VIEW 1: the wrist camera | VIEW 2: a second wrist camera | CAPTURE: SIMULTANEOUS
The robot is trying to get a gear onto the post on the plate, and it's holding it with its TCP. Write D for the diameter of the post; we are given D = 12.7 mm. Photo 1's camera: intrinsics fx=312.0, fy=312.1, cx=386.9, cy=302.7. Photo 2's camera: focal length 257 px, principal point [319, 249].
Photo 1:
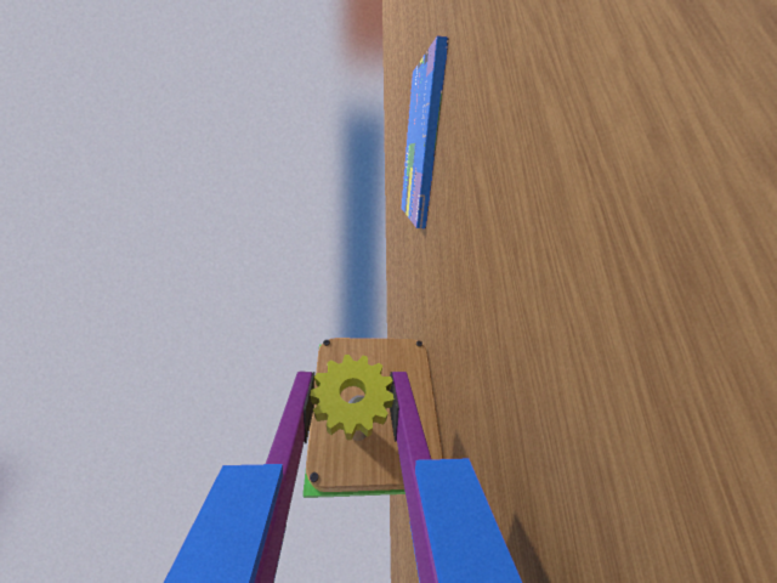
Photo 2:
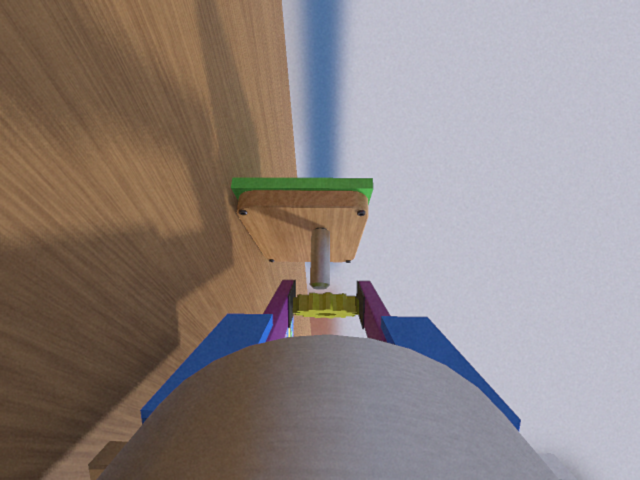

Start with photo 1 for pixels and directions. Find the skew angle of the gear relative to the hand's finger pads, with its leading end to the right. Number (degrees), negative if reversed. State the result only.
0
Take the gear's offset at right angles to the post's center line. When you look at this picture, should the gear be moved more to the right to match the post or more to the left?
right
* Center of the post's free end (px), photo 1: [359, 405]
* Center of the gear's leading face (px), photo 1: [352, 398]
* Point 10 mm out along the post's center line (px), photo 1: [360, 396]
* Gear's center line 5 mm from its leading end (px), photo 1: [352, 394]
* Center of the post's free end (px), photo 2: [319, 288]
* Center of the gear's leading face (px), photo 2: [325, 298]
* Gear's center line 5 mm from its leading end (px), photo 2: [325, 307]
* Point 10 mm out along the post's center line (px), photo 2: [319, 304]
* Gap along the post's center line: 6.5 mm
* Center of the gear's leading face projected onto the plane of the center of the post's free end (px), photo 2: [325, 288]
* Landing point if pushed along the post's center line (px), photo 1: [352, 403]
